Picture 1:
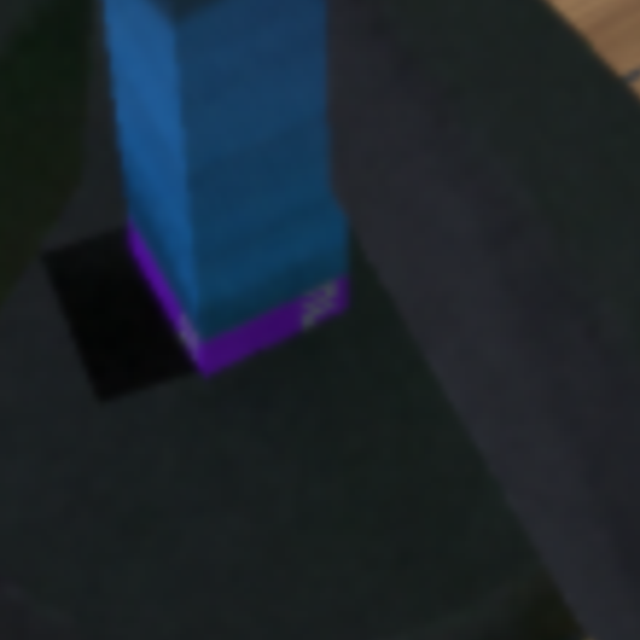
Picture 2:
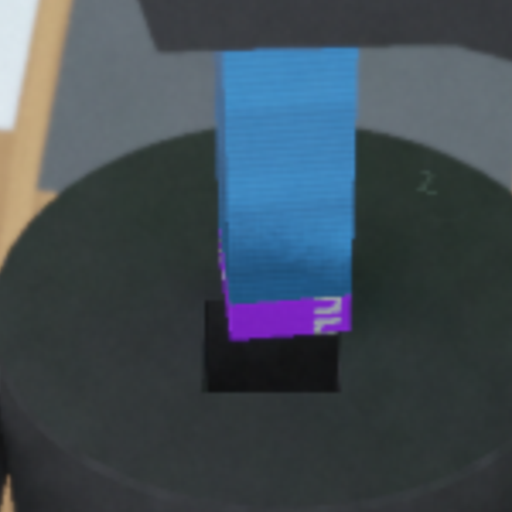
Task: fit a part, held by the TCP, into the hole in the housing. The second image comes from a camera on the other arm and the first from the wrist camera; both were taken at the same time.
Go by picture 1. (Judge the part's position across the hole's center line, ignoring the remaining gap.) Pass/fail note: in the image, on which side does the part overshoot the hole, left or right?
Right

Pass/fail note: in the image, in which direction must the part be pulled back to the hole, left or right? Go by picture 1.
Left

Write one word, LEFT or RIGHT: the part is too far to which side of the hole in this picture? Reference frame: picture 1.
RIGHT

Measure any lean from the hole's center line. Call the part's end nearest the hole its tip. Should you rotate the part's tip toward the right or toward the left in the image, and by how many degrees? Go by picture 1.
Toward the left, 2°

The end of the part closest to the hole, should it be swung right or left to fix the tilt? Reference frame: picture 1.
It should be swung left.

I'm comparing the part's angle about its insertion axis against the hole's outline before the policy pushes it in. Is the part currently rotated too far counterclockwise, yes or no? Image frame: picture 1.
Yes.

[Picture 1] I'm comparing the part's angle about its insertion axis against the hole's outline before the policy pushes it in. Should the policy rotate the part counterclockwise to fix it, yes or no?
No.

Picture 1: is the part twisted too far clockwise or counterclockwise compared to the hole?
counterclockwise

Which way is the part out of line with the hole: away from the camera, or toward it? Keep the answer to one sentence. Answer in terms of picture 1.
It is out of line away from the camera.

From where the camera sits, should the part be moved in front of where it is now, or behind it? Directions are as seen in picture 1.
in front
